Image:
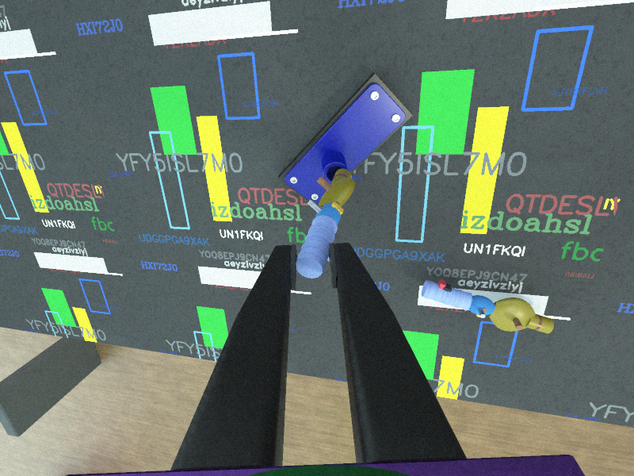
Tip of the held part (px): [343, 176]

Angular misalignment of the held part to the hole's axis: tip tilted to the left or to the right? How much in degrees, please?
Right, 15°

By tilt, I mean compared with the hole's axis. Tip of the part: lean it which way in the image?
Left
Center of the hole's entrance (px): [335, 174]
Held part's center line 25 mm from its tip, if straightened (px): [347, 197]
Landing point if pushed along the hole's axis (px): [342, 173]
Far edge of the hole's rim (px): [337, 181]

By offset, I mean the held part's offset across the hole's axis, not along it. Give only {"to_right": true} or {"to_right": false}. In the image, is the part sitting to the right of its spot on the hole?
{"to_right": true}

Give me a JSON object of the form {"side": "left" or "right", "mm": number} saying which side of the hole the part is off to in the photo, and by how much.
{"side": "right", "mm": 4.4}
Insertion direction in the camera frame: [-0.03, -0.60, 0.80]
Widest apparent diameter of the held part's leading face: 16 px
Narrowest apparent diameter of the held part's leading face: 14 px
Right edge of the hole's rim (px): [344, 172]
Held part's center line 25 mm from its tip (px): [335, 197]
